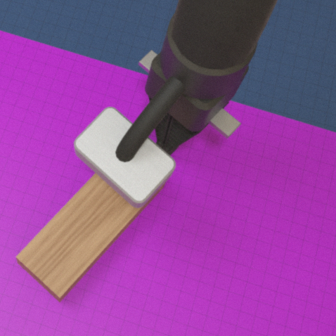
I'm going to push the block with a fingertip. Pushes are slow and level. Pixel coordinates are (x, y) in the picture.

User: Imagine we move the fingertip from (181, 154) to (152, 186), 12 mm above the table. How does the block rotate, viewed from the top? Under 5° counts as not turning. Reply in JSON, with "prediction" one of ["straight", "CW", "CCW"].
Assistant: {"prediction": "straight"}
